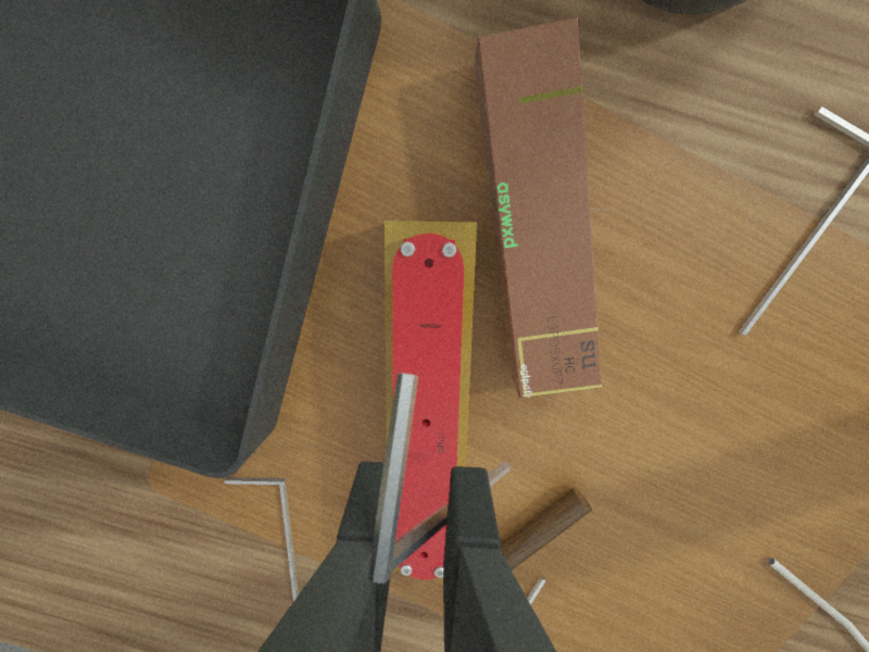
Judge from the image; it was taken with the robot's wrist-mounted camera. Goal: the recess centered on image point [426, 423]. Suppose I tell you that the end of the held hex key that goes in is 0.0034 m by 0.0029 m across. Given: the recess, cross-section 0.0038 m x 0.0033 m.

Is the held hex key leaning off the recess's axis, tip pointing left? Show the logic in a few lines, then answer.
Tip at [506, 466]
50 mm back along its center line: [454, 507]
If it were straight, that would be at [534, 601]
The difference has a component of 75.9 px left
At about 4.61 px/mm, that's 75.9 / 4.61 = 16.5 mm
Its rear end leans asin(16.5 / 50) = 19° that way, so its tip points right
So: no

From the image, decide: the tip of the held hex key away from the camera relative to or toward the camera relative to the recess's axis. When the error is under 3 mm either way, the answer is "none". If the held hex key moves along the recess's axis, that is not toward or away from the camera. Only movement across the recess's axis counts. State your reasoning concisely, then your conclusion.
Tip at [506, 466], recess at [426, 423]
Gap along the axis ≈ 21.3 mm
Pushed straight in, it lands at [499, 434]
Its miss has a component of 12.9 px away from the camera
Scale that way ≈ 2.35 px/mm
Offset = 12.9 / 2.35 = 5.5 mm
So: away

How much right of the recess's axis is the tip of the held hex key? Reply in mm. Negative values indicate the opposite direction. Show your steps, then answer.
Tip at [506, 466], recess at [426, 423]
Gap along the axis ≈ 21.3 mm
Pushed straight in, it lands at [499, 434]
Its miss has a component of 72.8 px right
Scale that way ≈ 2.59 px/mm
Offset = 72.8 / 2.59 = 28.1 mm
So: 28.1

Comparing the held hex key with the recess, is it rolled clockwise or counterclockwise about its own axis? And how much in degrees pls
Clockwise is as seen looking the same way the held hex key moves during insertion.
Unclear from this view: probably between 15 degrees clockwise and 18 degrees counterclockwise. I'd look again from closer, or from another side.

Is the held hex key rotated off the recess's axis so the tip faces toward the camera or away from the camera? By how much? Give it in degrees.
away, 23 degrees

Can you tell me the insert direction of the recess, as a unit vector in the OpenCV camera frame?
[0.05, -0.24, 0.97]

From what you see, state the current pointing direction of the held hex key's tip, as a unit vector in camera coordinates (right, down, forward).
[0.39, 0.14, 0.91]

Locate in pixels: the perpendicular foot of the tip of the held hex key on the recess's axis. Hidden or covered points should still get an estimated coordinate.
[421, 453]
